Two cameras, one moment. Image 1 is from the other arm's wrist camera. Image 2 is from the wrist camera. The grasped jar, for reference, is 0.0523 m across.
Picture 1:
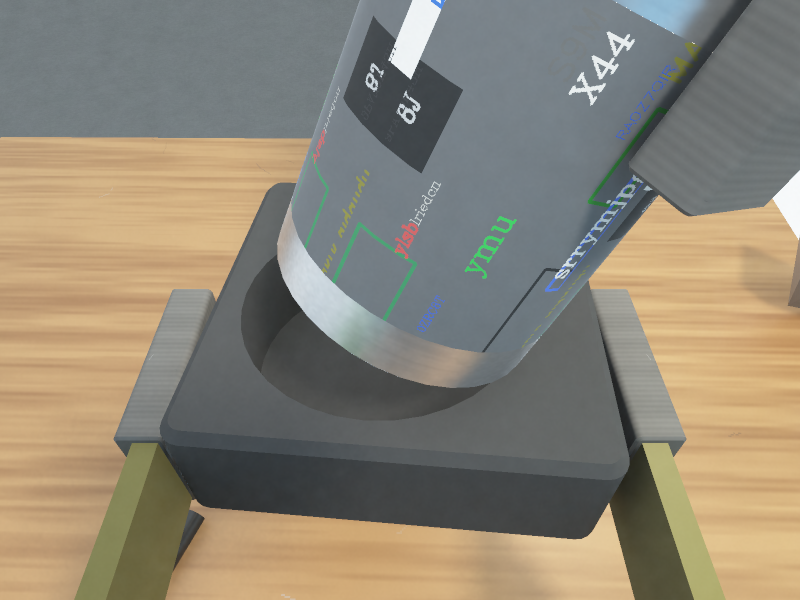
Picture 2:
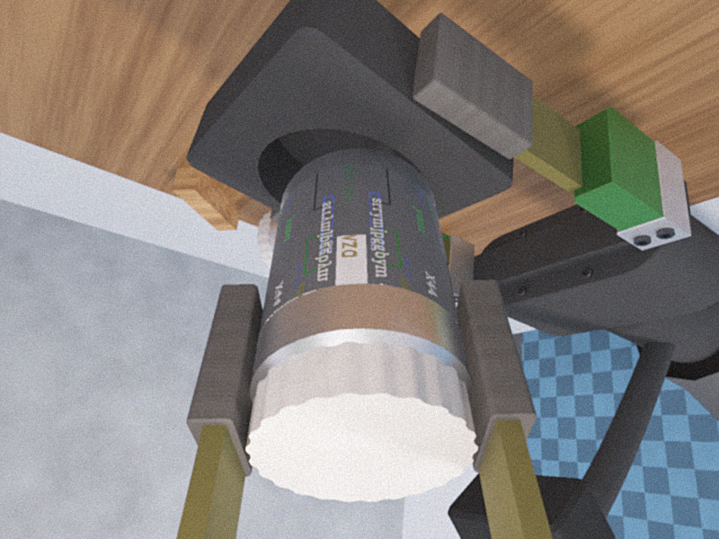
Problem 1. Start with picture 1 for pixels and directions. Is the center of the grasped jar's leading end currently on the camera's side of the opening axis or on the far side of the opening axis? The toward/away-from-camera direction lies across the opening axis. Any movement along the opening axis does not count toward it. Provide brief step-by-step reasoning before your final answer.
Picture 1: leading end at [405, 286], opening at [382, 302]
Picture 2: leading end at [358, 213], opening at [342, 187]
Let g be the gap along the axis, d the offset away from picture 1's camera, and s the offset to the right in picture 1
s ≈ 4.7 mm
In picture 1 it looks 3.0 mm out along the axis: 0.71 g + 0.7 d - 0.02 s = 3.0
In picture 2 it looks 7.2 mm out along the axis: 0.84 g - 0.23 d - 0.5 s = 7.2
Solving: g = 9.8 mm, d = -5.6 mm
So: camera's side

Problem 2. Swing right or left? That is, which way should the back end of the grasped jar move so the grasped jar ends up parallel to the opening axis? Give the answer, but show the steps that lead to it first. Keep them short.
Leading end at [405, 286]
50 mm back along its center line: [545, 37]
If it were straight, that would be at [409, 13]
The difference has a component of 141.6 px right
At about 7.2 px/mm, that's 141.6 / 7.2 = 19.7 mm
Its back end leans asin(19.7 / 50) = 23° that way, so its leading end points left
So: left

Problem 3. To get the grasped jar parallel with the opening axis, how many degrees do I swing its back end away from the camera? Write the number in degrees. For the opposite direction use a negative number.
-4
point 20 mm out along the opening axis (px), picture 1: [380, 227]
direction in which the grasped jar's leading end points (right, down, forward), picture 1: [-0.40, 0.70, 0.60]
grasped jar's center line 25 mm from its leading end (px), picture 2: [359, 263]
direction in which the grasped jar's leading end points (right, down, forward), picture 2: [-0.01, -0.69, 0.72]
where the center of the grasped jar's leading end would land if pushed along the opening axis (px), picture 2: [363, 189]
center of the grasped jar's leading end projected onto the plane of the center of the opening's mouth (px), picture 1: [404, 321]

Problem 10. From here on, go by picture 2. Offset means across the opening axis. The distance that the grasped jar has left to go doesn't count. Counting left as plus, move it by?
7.2 mm

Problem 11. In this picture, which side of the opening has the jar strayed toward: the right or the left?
It has strayed toward the right.
